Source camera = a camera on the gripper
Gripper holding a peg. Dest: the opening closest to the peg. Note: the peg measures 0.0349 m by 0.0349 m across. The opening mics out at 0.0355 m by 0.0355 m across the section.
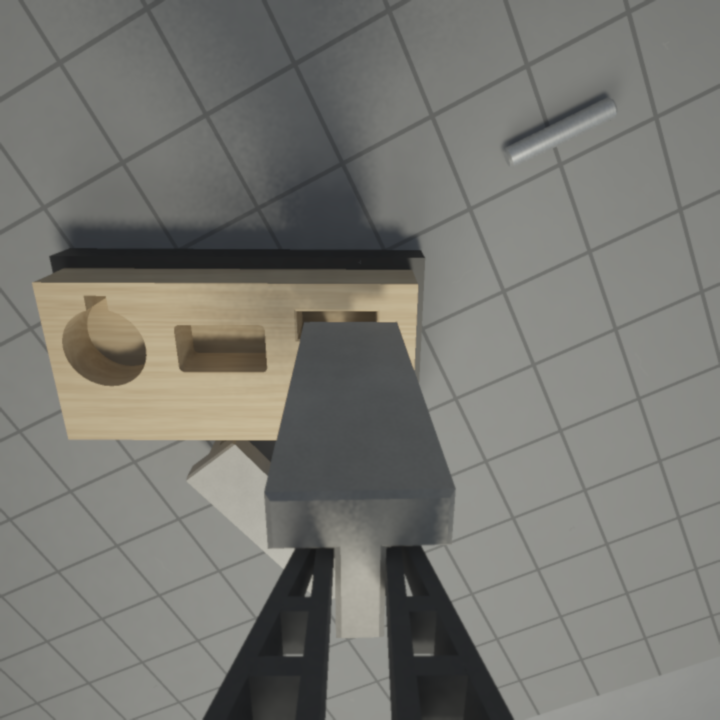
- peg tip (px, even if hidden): [351, 364]
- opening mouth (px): [337, 349]
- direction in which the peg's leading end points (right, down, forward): [-0.04, -0.34, 0.94]
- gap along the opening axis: 32.5 mm
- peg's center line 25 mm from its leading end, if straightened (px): [349, 392]
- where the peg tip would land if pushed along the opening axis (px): [352, 335]
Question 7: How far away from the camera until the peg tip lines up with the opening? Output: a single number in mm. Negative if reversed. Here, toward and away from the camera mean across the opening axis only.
7.1
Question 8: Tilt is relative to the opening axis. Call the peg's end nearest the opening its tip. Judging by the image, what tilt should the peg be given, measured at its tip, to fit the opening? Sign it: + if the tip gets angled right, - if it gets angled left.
2°
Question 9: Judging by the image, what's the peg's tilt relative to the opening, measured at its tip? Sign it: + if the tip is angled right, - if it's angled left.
-2°
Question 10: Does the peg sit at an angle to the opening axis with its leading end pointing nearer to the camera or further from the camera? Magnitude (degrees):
further, 3°
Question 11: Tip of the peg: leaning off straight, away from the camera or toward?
Away
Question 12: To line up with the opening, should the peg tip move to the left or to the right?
left
